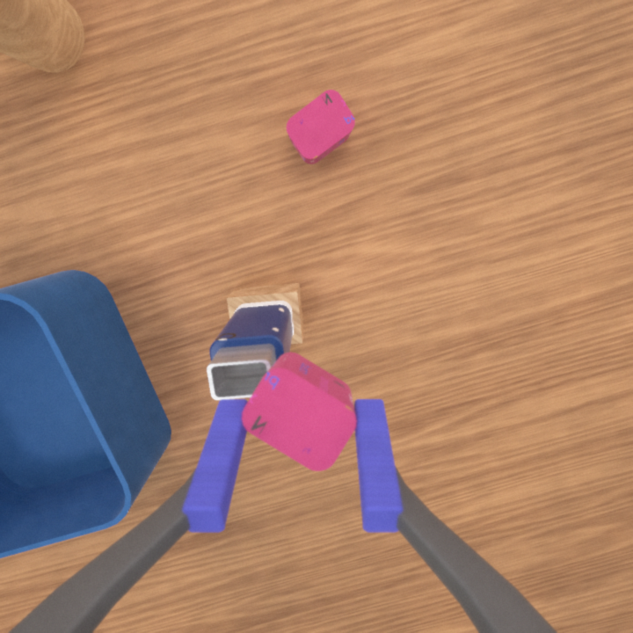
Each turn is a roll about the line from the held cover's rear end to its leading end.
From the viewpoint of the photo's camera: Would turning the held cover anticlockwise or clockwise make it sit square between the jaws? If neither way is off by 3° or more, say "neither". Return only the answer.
anticlockwise

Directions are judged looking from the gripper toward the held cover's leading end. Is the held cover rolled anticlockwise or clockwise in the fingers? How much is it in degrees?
clockwise, 31°
